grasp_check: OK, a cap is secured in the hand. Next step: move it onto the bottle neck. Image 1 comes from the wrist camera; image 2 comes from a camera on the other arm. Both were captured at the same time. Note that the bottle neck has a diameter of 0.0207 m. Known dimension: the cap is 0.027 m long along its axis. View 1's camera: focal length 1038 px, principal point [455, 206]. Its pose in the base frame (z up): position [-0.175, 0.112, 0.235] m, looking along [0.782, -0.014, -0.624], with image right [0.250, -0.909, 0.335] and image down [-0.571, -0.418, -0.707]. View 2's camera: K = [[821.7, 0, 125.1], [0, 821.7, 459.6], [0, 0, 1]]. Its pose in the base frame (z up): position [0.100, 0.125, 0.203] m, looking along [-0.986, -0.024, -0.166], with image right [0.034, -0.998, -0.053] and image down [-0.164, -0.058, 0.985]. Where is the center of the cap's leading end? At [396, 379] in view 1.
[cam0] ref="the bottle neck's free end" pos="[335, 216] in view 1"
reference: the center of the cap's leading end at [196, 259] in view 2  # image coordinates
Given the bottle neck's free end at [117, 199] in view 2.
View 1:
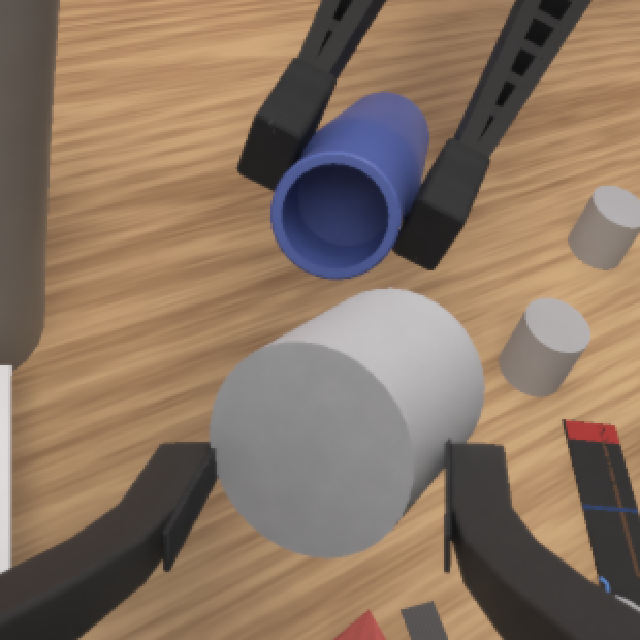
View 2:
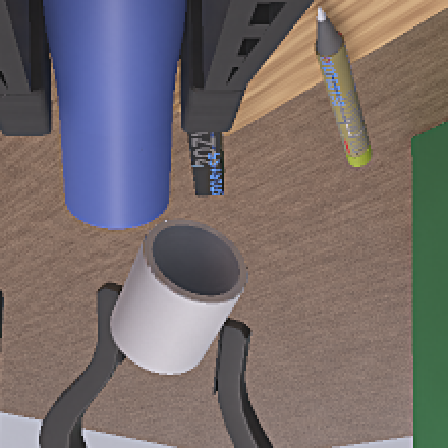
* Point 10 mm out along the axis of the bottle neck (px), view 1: [327, 228]
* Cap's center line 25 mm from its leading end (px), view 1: [316, 444]
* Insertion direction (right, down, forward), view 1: [-0.01, -0.17, 0.99]
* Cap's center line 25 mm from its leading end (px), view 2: [161, 327]
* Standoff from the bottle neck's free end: 24 mm
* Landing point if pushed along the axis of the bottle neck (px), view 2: [203, 165]
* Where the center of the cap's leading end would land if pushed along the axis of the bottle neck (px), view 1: [403, 330]
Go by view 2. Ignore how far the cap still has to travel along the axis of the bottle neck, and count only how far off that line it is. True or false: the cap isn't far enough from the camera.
False
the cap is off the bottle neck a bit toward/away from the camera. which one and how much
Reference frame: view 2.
away, 13 mm
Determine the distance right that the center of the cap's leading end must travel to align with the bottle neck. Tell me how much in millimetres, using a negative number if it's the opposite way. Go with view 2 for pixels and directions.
-17
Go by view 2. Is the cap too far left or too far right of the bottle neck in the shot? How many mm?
Right, 17 mm
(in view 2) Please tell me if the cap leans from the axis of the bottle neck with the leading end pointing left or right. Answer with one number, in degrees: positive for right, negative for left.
+17.4
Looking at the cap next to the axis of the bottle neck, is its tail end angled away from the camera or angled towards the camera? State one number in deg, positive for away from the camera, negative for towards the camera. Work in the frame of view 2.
+7.4
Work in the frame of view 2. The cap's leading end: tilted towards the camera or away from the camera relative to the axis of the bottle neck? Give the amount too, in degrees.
Towards, 7.4 degrees
